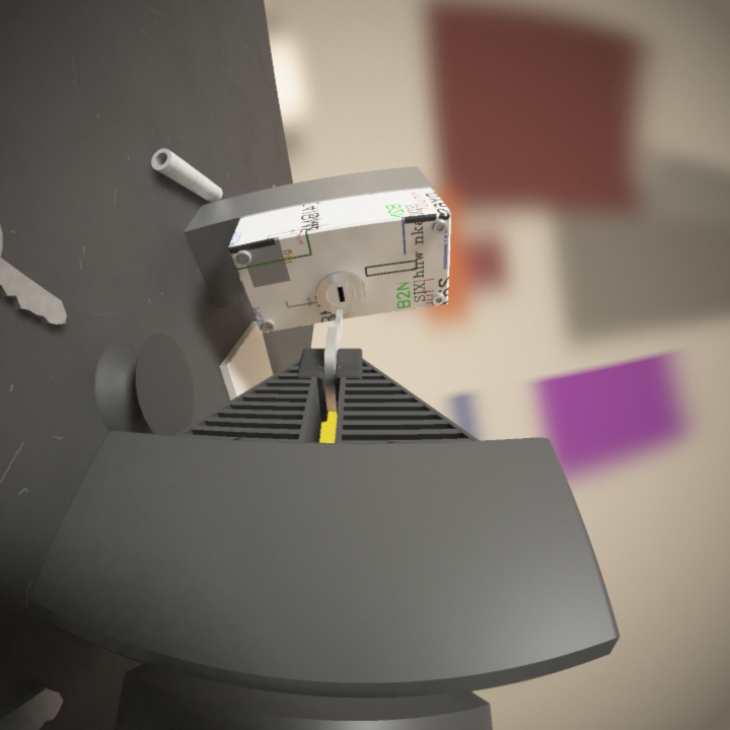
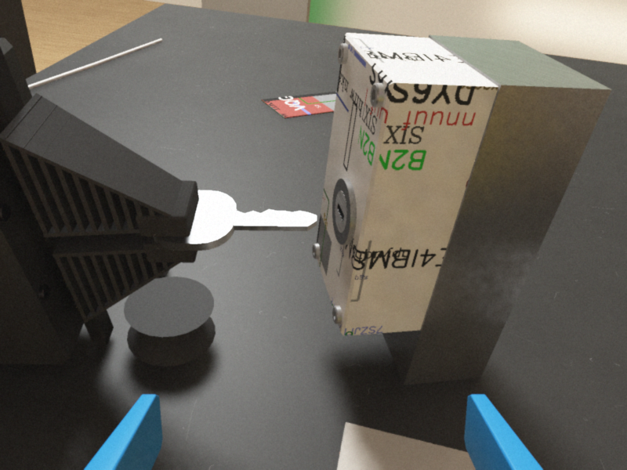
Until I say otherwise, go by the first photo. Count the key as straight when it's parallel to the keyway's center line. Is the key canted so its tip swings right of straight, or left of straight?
Right
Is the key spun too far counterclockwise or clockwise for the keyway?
Clockwise
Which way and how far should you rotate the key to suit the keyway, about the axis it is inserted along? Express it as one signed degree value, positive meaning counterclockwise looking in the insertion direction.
+6.8°
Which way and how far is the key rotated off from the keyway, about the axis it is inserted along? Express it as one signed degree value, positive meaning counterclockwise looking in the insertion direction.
-6.8°
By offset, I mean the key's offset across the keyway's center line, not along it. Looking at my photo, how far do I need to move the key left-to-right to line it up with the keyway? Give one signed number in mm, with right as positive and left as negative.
+1.2 mm
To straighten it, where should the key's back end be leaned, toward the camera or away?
It should be leaned away from the camera.
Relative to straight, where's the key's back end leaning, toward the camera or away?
It's leaning toward the camera.
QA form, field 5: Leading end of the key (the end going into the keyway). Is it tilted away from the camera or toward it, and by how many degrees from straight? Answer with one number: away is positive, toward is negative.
10.4°
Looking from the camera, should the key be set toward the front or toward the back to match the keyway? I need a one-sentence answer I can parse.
It should be set toward the front.
